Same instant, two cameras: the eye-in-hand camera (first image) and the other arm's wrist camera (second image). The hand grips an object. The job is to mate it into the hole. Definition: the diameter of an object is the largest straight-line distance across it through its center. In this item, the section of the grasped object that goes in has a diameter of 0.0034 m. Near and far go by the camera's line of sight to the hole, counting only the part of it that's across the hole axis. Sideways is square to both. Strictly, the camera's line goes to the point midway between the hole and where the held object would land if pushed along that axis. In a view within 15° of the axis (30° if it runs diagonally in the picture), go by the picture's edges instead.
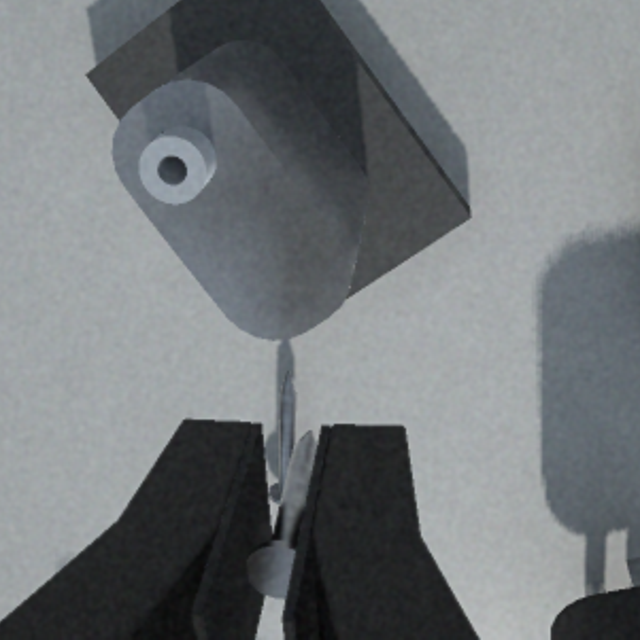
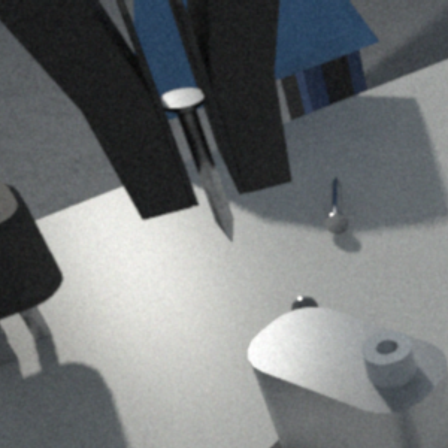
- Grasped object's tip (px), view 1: (310, 431)
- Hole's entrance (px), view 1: (172, 170)
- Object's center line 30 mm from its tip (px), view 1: (280, 571)
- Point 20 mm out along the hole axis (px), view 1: (128, 216)
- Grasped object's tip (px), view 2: (231, 241)
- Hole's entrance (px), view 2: (386, 347)
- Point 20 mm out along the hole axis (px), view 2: (367, 261)
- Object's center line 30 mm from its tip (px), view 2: (182, 99)
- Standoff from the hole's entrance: 10 mm
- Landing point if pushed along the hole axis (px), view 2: (246, 283)
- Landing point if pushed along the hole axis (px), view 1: (318, 394)
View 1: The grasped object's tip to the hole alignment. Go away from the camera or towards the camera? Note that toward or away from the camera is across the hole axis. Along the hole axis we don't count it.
Towards
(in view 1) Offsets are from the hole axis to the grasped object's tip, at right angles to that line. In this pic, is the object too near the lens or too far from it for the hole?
Too far
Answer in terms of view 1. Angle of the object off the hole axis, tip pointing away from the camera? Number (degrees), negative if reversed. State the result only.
0
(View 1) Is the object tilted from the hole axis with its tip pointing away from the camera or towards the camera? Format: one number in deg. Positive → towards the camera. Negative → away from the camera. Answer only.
0
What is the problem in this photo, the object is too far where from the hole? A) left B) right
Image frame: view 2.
A
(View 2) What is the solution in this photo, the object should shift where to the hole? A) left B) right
B
